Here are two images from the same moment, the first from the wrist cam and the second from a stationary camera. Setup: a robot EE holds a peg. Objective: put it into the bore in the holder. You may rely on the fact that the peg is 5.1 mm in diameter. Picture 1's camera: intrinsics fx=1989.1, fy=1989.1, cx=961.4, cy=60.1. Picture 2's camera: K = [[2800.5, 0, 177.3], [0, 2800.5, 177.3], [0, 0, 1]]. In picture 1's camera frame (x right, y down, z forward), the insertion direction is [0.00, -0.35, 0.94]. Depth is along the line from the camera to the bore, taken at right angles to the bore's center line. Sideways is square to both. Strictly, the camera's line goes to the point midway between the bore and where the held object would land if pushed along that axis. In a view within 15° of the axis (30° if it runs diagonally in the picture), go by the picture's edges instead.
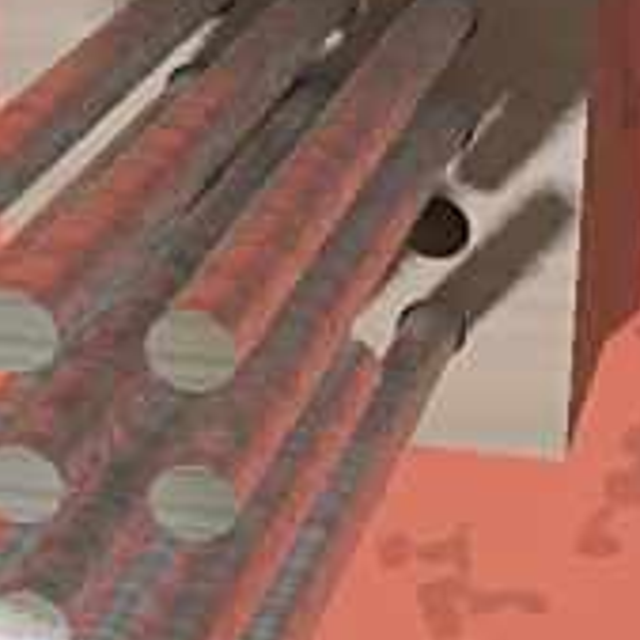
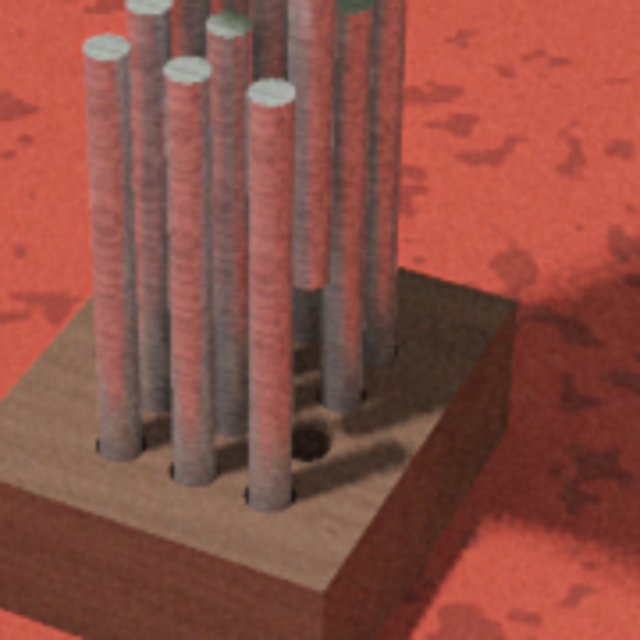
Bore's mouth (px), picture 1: (434, 228)
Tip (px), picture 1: (347, 366)
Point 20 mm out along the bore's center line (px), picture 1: (370, 339)
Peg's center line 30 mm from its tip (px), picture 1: (204, 612)
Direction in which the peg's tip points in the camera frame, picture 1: [0.00, -0.35, 0.94]
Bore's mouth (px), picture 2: (306, 444)
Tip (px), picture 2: (308, 275)
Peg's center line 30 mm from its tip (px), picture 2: (311, 59)
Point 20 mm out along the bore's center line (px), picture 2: (308, 315)
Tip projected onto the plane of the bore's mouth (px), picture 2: (306, 440)
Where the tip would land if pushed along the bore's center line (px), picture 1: (431, 221)
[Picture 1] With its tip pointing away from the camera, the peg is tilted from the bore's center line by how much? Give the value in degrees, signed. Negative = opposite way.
0
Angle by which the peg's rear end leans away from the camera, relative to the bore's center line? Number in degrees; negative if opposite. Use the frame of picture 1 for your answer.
0
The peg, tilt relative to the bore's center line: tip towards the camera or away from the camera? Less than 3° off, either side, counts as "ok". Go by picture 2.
ok
